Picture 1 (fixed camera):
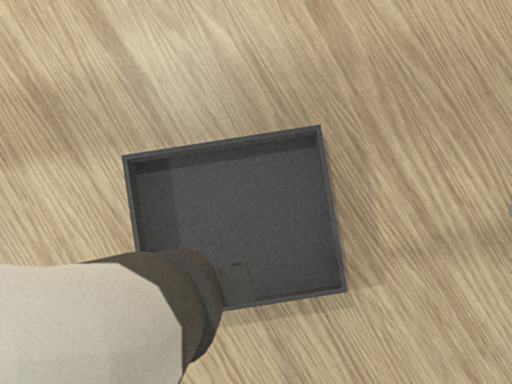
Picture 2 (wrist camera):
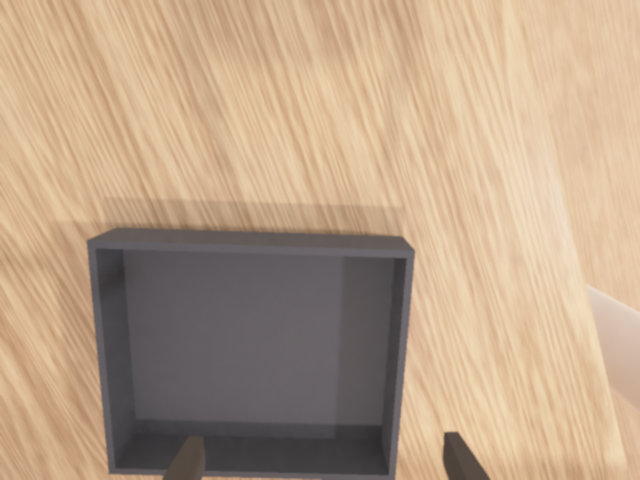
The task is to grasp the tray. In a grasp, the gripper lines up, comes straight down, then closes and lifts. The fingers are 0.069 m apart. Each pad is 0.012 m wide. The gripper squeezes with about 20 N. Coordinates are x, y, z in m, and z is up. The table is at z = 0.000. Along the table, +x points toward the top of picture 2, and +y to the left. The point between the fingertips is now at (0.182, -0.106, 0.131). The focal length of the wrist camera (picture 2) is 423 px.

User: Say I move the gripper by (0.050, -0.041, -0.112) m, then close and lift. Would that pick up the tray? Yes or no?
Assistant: No

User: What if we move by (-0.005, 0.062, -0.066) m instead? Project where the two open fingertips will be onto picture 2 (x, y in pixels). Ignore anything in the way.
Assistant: (103, 354) and (259, 352)

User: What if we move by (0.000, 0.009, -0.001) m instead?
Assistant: (172, 448) and (410, 444)
